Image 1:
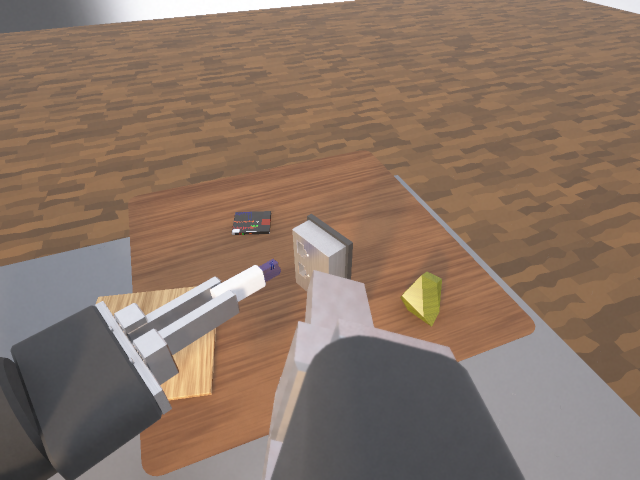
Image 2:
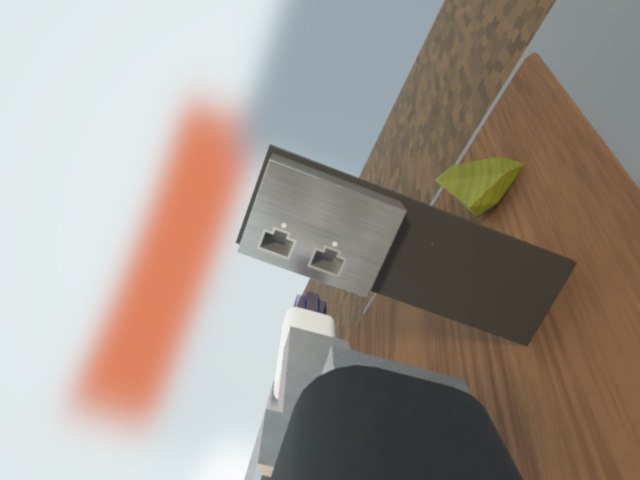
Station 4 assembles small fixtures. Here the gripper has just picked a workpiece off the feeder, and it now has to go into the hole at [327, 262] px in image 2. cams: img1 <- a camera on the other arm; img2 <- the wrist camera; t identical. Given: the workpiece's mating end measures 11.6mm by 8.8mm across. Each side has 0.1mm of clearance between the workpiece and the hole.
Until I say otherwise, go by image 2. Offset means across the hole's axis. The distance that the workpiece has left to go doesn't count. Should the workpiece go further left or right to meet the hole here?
right
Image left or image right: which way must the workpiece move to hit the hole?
Image right
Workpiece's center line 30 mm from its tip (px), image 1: x=243, y=284
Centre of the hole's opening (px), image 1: x=301, y=269
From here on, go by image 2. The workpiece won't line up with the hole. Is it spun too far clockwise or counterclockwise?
It's spun 5° too far counterclockwise.
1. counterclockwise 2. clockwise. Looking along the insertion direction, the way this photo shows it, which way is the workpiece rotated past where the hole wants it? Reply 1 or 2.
1
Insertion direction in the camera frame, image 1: [0.75, -0.43, 0.50]
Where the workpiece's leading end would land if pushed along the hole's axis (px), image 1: x=290, y=258
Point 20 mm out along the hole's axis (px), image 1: x=281, y=282
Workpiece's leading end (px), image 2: x=309, y=304
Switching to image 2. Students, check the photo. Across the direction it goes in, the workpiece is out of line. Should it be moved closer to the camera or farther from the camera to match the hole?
Closer
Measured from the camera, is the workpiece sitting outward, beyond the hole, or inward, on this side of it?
Outward
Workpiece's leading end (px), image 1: x=276, y=266
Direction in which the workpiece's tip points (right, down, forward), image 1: [0.76, -0.42, 0.49]
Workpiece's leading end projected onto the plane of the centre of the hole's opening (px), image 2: x=309, y=290
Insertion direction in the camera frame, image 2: [0.00, -0.32, 0.95]
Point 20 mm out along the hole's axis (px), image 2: x=328, y=282
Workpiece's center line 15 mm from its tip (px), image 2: x=308, y=324
